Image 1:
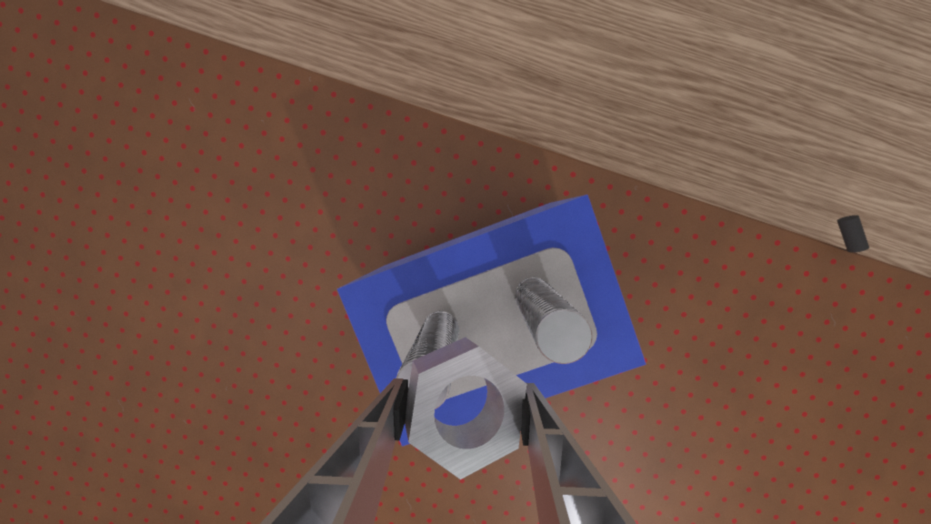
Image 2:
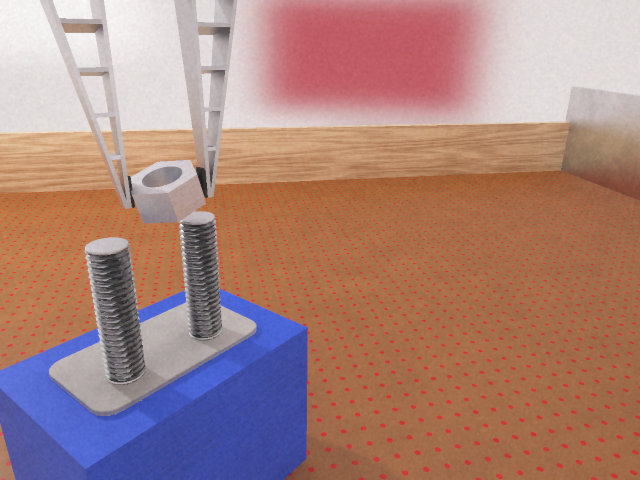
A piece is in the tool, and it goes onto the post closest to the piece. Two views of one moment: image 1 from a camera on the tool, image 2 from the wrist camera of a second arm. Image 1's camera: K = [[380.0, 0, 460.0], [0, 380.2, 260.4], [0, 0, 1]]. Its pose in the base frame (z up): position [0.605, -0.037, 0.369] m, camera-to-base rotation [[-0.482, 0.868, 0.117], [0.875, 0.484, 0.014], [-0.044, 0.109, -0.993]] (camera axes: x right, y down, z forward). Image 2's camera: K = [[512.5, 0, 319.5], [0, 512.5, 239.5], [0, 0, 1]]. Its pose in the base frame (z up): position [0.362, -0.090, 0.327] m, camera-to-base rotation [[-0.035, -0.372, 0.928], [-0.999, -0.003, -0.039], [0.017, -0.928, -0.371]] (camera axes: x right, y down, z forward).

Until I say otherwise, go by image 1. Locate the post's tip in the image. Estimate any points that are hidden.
(421, 386)
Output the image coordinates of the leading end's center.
(457, 393)
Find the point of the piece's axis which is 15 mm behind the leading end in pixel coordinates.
(466, 406)
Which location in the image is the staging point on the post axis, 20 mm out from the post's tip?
(414, 410)
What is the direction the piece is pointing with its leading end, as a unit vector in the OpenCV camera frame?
[-0.22, 0.04, 0.97]
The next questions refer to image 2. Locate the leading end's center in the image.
(172, 205)
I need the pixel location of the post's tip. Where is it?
(197, 216)
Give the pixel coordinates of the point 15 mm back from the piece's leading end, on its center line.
(165, 184)
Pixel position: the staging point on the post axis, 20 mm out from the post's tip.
(194, 186)
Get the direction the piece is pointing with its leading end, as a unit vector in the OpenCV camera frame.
[0.14, 0.79, 0.59]
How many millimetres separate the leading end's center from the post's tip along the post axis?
10.9 mm
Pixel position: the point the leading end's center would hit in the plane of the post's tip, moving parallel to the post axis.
(174, 221)
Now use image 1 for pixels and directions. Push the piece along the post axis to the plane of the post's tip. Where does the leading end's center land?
(458, 381)
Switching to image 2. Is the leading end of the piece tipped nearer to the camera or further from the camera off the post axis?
further
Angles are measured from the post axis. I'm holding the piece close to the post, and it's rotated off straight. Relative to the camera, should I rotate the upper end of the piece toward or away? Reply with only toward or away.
away
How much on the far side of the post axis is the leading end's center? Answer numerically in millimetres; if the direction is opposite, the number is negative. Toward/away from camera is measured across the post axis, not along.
-6.6
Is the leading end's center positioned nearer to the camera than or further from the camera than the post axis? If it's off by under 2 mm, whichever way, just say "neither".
nearer
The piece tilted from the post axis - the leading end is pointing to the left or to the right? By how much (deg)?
12.4° right
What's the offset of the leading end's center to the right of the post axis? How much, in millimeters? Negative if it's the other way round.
-14.2
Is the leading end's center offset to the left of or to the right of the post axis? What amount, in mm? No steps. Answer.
14.2 mm left
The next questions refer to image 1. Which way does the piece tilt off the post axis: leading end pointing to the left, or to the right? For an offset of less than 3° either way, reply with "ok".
left
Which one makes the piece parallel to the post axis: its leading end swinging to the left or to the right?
right
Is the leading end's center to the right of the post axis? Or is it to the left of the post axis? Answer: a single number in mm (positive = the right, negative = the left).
14.6
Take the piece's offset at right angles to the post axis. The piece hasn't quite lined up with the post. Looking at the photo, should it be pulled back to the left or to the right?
It should be pulled back to the left.
